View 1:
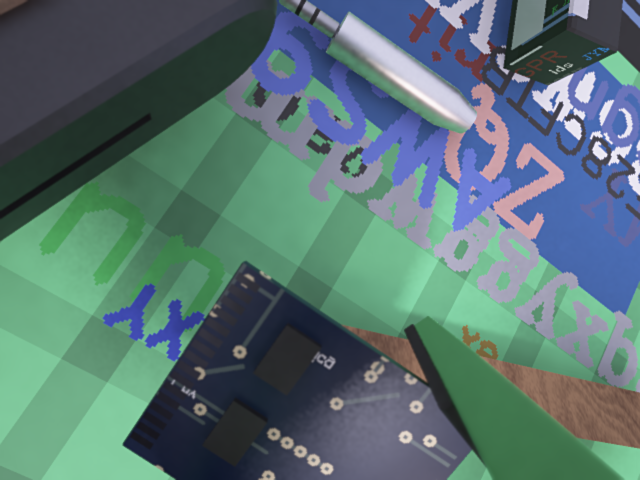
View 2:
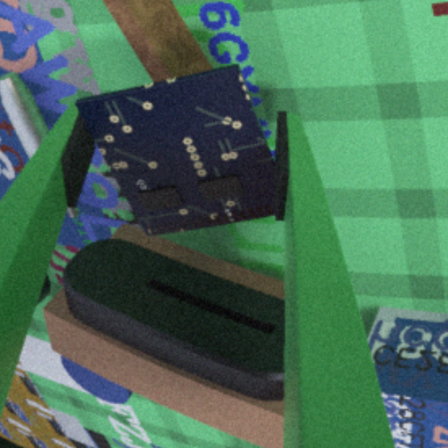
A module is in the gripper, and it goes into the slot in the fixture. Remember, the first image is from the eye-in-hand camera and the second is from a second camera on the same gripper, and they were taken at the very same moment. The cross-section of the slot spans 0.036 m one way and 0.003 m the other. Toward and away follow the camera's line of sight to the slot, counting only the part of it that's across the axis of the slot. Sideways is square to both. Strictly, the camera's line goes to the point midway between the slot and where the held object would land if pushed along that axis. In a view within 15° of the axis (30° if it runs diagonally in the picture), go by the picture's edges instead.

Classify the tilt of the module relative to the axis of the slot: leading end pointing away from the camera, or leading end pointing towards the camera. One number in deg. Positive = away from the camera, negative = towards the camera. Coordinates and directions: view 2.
+3
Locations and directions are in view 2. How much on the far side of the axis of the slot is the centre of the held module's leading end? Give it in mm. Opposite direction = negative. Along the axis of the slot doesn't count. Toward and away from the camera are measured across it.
+1.7
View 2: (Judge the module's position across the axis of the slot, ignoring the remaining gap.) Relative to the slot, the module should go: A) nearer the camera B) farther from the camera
A
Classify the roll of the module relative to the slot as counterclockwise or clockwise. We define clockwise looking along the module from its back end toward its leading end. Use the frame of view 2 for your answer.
counterclockwise
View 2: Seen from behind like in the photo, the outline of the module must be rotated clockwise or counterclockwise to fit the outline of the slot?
clockwise
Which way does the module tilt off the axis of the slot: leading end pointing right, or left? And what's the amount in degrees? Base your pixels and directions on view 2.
right, 18°
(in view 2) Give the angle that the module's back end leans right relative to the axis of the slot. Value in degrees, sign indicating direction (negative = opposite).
-18
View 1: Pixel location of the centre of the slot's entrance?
[36, 191]
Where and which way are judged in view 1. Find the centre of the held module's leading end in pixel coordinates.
[181, 355]
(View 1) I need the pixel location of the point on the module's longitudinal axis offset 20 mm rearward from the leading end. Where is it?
[293, 429]
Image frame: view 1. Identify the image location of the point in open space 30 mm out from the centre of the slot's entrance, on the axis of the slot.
[187, 358]
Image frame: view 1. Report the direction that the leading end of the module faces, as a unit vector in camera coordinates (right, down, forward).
[-0.83, -0.56, -0.04]
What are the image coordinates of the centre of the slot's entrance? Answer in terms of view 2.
[208, 306]
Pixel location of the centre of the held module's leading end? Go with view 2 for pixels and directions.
[218, 224]
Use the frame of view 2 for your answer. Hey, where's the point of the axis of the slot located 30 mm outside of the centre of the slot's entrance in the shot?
[211, 227]
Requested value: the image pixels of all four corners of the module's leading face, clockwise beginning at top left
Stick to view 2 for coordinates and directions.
[148, 232], [291, 207], [291, 212], [147, 237]
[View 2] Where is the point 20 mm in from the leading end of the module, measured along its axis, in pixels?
[190, 164]
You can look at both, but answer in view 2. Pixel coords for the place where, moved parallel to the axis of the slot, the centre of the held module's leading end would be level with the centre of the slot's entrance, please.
[215, 301]
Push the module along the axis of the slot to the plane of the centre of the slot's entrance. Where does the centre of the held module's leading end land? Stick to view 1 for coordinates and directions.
[37, 196]
